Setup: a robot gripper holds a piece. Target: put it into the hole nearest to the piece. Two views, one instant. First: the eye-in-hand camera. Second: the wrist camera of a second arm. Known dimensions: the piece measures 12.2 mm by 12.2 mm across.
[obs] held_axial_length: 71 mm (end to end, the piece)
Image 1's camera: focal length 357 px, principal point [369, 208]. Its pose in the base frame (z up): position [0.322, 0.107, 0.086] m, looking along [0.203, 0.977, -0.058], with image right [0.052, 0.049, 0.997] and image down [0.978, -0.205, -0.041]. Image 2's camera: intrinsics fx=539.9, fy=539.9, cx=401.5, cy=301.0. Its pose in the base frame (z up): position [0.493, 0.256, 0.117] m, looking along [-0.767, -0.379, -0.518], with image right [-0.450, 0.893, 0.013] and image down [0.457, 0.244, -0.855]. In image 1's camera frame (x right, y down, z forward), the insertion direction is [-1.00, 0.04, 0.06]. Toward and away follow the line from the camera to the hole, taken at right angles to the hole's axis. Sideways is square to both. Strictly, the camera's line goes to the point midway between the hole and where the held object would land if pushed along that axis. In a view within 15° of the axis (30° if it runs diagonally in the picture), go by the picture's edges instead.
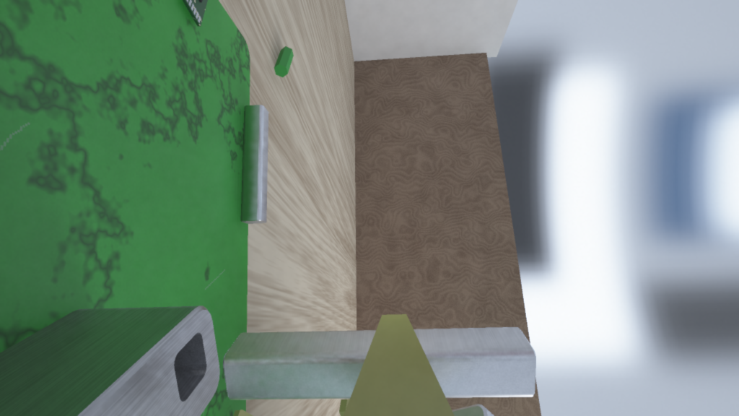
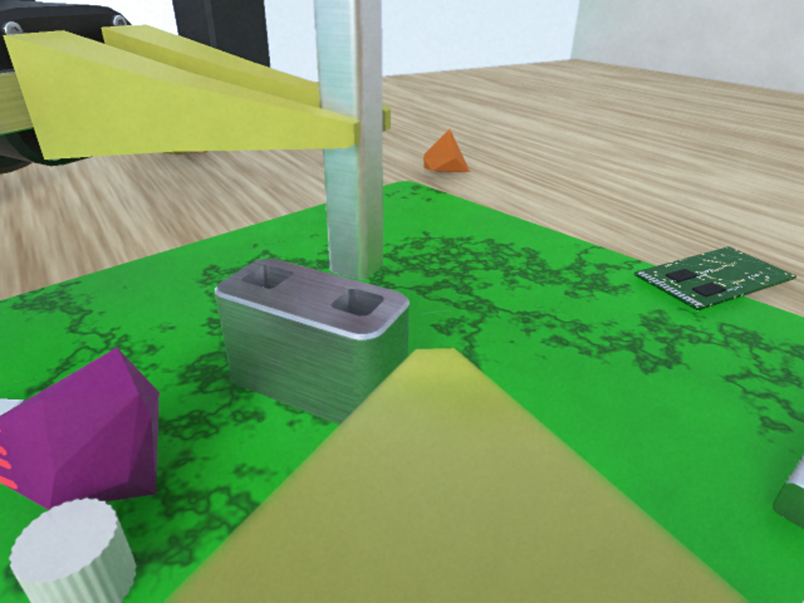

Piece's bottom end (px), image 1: [235, 364]
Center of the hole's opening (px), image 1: [191, 365]
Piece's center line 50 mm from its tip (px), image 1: [438, 361]
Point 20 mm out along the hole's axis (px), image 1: [270, 364]
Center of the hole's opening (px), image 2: [358, 301]
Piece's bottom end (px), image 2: [357, 267]
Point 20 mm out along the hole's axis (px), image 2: [356, 239]
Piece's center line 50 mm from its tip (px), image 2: [350, 79]
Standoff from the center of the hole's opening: 11 mm
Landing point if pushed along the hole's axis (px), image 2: [358, 301]
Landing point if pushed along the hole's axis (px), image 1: [191, 365]
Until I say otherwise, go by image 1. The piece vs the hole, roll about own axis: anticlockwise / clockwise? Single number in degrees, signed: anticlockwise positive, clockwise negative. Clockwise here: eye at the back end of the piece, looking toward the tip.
0.0
